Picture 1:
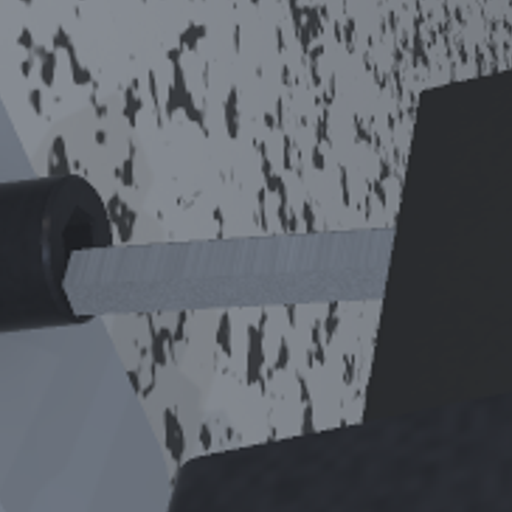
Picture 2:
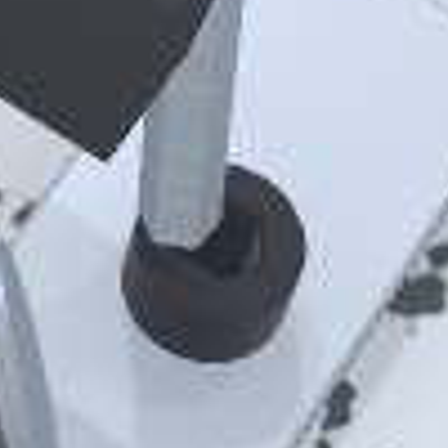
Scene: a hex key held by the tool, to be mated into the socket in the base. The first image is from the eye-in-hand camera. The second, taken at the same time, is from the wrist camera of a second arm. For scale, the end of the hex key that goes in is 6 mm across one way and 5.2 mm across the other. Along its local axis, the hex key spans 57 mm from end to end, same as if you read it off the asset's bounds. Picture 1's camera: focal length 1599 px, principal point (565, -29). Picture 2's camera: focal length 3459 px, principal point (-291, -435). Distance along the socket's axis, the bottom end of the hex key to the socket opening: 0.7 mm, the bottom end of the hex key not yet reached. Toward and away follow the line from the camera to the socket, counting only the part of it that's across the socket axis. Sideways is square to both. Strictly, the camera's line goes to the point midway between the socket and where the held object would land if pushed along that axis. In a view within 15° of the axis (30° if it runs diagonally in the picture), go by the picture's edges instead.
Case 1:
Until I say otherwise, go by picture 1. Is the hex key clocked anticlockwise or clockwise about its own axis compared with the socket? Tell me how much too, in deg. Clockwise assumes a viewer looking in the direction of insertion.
23° anticlockwise

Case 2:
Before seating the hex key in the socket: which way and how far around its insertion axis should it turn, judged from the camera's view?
clockwise 23°

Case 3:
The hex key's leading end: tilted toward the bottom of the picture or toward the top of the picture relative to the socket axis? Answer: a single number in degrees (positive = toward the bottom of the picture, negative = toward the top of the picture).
-3

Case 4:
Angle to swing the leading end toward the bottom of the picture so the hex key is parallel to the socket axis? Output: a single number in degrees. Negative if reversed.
3

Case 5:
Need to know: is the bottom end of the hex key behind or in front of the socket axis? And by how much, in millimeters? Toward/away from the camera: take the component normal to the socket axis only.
1.9 mm in front

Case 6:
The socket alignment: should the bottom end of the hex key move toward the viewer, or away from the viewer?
Away

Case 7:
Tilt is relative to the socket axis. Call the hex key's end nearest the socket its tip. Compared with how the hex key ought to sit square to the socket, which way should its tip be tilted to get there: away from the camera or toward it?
Toward it

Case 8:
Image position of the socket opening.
(82, 247)

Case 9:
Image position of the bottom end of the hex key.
(81, 281)

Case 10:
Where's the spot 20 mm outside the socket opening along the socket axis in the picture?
(310, 220)

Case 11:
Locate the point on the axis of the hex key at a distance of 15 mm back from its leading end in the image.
(243, 271)

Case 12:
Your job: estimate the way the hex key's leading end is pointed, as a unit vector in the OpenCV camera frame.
[-0.95, 0.11, 0.30]

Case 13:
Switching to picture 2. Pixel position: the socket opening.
(221, 236)

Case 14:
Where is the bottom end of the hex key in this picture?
(178, 218)

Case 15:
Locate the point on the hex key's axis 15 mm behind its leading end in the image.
(189, 98)

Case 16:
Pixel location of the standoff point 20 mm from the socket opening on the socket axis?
(267, 109)

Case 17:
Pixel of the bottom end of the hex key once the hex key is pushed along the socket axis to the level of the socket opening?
(176, 222)

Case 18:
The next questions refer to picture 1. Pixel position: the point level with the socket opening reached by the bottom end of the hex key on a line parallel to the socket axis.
(74, 282)
